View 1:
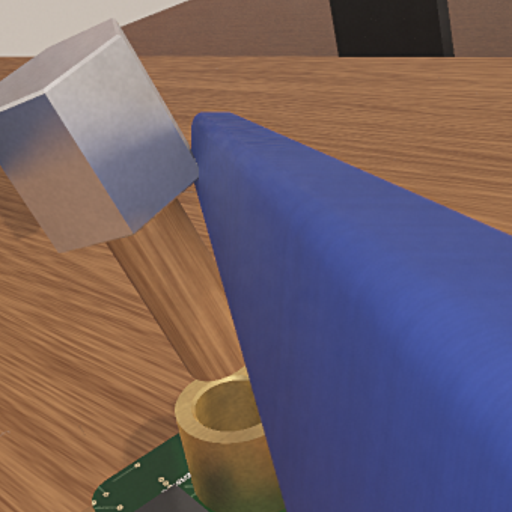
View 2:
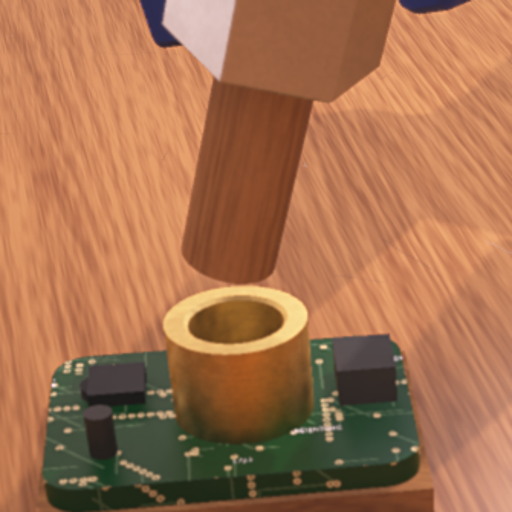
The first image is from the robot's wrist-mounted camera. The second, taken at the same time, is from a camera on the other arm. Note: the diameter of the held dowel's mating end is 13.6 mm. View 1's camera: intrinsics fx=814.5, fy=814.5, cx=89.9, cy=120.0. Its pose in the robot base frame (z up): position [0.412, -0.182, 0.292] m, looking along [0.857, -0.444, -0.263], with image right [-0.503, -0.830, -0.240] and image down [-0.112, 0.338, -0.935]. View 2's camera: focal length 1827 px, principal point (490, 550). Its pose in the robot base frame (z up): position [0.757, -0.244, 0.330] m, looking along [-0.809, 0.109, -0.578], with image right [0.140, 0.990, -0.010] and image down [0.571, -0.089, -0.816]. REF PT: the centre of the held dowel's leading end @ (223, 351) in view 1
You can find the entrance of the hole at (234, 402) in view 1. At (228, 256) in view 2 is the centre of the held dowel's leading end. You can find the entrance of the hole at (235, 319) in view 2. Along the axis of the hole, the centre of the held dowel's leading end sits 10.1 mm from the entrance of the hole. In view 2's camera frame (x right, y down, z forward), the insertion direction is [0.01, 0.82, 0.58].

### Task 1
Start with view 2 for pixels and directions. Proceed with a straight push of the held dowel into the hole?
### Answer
No. Swing the held dowel's top 15° left and 8° away from the camera, pivoting on its tip. Then push it straight in.
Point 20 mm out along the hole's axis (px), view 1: (211, 301)
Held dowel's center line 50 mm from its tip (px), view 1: (72, 110)
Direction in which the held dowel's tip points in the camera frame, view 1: [0.51, 0.82, 0.26]
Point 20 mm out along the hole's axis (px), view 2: (222, 192)
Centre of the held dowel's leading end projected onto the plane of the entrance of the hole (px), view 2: (234, 319)
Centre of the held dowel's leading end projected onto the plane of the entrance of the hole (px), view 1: (234, 401)
